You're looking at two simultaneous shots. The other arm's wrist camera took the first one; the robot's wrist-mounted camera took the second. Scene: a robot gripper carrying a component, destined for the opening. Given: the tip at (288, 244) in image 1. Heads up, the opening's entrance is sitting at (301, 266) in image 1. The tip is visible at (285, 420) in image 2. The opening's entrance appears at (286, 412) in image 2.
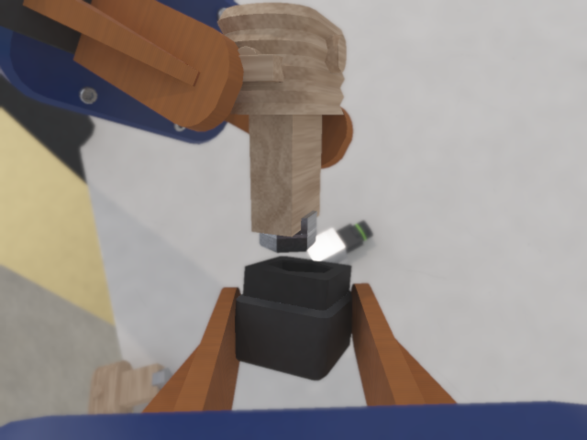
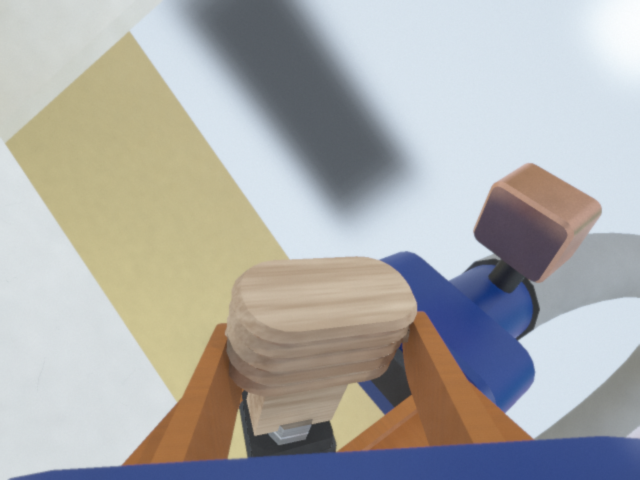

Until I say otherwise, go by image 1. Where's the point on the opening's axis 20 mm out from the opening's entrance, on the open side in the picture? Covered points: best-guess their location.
(307, 191)

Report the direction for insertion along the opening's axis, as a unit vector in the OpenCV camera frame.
[-0.08, 0.99, 0.07]

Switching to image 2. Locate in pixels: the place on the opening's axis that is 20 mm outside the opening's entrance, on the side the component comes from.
(285, 378)

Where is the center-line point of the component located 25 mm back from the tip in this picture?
(302, 371)

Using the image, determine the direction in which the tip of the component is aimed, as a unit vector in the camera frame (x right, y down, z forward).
[-0.23, 0.77, 0.60]

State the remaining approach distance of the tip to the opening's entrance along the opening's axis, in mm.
5.0 mm

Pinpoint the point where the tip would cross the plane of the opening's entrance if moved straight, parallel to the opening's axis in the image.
(285, 428)

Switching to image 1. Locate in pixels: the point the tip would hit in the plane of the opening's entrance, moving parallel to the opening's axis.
(286, 262)

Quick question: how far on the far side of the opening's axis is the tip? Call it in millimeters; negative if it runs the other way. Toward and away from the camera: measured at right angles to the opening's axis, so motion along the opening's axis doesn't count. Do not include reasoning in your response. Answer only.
+3.1

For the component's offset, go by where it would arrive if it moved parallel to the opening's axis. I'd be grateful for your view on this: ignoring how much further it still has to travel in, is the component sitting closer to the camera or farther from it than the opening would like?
farther

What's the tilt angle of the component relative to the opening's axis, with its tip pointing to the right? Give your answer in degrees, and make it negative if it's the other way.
+4

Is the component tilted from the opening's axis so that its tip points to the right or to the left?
Right

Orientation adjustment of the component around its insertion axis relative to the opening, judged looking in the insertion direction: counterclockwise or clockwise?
clockwise

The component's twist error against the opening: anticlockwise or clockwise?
The twist error is anticlockwise.

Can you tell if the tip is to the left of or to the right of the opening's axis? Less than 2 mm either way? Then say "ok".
Left

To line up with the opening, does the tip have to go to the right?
Yes

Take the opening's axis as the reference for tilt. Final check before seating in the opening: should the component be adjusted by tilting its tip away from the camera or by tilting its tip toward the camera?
It should be adjusted by tilting its tip 11° toward the camera.

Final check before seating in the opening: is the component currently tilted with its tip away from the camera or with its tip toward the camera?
It is tilted with its tip 11° away from the camera.
